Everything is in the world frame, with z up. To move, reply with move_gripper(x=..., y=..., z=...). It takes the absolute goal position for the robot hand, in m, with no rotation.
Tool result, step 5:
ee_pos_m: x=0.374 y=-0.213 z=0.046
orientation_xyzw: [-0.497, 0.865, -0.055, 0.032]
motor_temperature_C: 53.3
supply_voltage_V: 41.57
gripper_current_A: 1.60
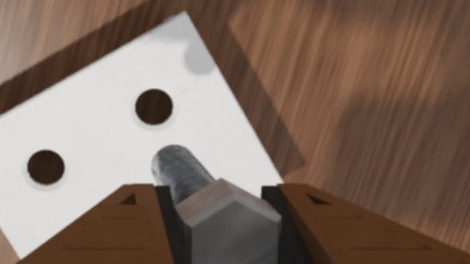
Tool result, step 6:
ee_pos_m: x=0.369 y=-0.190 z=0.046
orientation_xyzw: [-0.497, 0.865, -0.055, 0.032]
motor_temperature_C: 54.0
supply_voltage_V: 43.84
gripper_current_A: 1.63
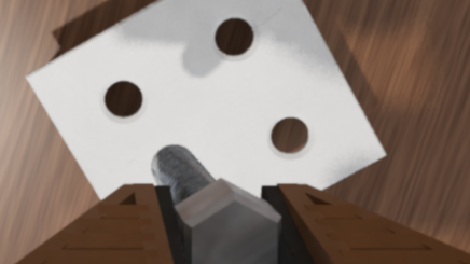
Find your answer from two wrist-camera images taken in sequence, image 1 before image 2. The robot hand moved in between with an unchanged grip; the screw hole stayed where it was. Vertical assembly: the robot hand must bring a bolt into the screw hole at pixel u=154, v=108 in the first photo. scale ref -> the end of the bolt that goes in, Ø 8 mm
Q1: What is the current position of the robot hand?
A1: x=0.369 y=-0.190 z=0.046
